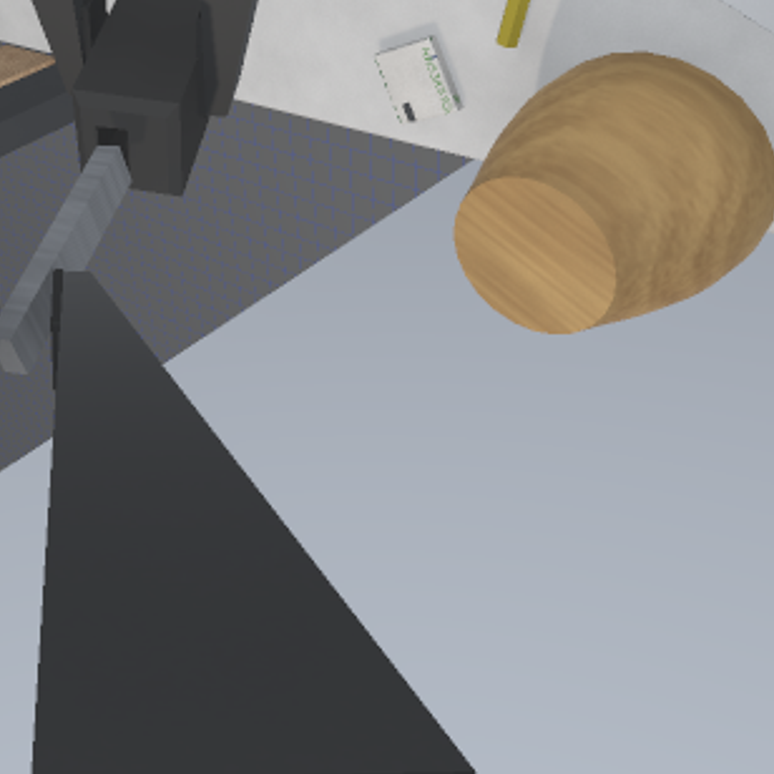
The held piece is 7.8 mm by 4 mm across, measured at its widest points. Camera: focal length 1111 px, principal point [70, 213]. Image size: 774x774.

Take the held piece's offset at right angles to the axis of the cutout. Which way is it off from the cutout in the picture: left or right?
Right
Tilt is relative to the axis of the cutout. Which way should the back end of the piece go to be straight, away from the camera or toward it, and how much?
Toward the camera, 4 degrees.
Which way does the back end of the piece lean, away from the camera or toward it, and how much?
Away from the camera, 4 degrees.
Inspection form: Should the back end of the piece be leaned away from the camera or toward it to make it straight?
The back end should be leaned 4° toward the camera.
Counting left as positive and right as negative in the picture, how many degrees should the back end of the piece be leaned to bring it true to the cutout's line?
-5°
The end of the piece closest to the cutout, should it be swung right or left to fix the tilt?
It should be swung left.
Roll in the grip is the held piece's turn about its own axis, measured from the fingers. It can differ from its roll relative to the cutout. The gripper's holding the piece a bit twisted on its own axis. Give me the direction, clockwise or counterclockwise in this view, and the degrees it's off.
Counterclockwise, 17°
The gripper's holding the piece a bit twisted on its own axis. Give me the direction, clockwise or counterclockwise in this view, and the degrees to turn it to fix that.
Clockwise, 17°
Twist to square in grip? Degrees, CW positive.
+17°
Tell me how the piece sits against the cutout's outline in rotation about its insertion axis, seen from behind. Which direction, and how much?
Counterclockwise, 13 degrees
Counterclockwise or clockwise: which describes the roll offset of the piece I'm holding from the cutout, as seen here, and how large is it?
Counterclockwise, 13°.
